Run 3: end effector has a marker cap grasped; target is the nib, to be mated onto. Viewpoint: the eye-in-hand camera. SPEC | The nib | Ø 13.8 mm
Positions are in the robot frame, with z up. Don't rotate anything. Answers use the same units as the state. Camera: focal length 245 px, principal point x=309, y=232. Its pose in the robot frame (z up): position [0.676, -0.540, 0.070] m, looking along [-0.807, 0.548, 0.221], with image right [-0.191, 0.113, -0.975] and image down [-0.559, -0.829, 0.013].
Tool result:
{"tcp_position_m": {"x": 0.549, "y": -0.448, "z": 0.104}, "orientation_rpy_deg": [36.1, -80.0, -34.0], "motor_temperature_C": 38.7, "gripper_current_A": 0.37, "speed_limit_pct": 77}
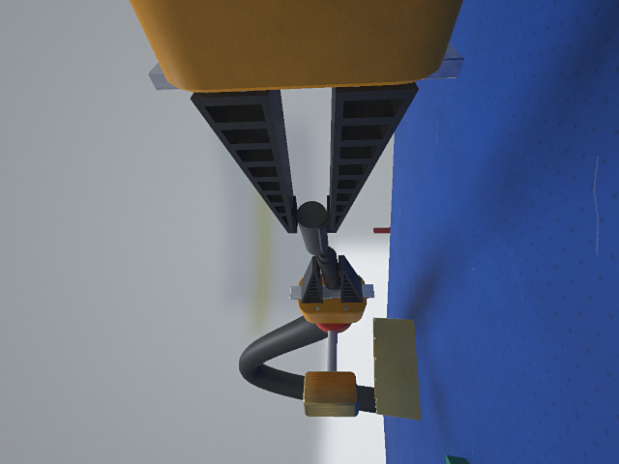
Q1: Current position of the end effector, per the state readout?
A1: {"x": 0.549, "y": -0.448, "z": 0.104}
